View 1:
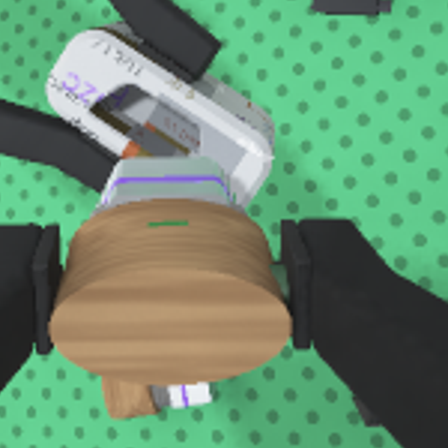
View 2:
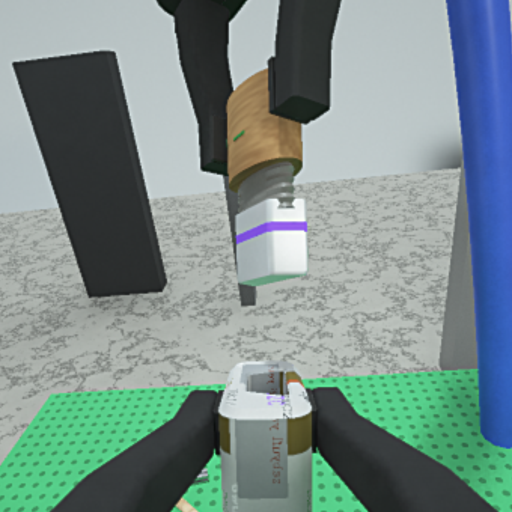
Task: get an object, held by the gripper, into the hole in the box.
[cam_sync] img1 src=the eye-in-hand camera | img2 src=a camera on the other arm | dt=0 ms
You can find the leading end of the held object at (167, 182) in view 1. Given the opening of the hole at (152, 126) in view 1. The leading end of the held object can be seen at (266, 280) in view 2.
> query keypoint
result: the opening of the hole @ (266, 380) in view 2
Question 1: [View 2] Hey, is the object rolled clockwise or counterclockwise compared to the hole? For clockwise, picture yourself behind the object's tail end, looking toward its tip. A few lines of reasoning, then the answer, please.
Across its tip, its midline runs from (252, 279) to (280, 281)
Matched to the hole, that would run from (250, 280) to (283, 279)
So it's rolled about 33° counterclockwise
Answer: Counterclockwise

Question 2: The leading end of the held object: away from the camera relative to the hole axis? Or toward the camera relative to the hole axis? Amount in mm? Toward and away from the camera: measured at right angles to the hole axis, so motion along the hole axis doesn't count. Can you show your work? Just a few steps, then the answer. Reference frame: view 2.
View 2: tip at (266, 280), hole at (266, 380)
View 1: tip at (167, 182), hole at (152, 126)
Let g be the gap along the axis, d the offset away from view 2's camera, and s the offset to the right in view 2
s ≈ 0.8 mm
In view 2 it looks 33.0 mm out along the axis: 0.97 g + 0.26 d = 33.0
In view 1 it looks 10.5 mm across the axis (right is positive): 0.99 d + 0.14 s = 10.5
Solving: g = 31.2 mm, d = 10.5 mm
Answer: 10.5 mm away

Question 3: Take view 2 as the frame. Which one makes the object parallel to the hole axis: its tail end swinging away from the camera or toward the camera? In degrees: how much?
10 degrees toward
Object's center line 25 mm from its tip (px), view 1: (168, 226)
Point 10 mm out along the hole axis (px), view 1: (145, 133)
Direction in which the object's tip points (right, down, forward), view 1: [0.02, -0.22, 0.98]
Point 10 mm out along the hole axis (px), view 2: (265, 349)
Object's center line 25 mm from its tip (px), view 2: (264, 205)
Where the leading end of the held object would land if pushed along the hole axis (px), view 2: (268, 372)
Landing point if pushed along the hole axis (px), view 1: (185, 152)
